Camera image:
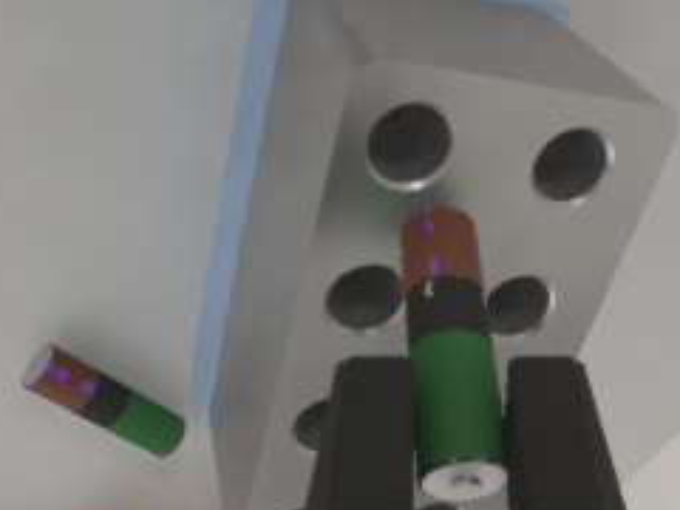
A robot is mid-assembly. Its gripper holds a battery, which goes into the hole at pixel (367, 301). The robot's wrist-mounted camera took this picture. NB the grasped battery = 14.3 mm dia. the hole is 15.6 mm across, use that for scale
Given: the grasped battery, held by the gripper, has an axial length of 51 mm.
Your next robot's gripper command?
Tilt the battery's rear end 17 degrees to the right and 11 degrees toward the viewer, pivoting on its tip. Shift the battery 17.8 mm to the left and 10.4 mm away from the viewer. Then push it straight in.
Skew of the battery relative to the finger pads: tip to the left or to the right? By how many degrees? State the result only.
left, 5 degrees
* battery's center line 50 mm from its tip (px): (465, 482)
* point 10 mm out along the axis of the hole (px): (380, 332)
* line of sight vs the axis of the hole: 39 degrees
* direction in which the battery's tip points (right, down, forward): [-0.08, -0.78, 0.62]
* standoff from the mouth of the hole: 3.6 mm
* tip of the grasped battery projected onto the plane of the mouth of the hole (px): (432, 221)
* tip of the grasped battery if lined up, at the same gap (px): (372, 312)
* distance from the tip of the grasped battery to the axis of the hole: 20.7 mm
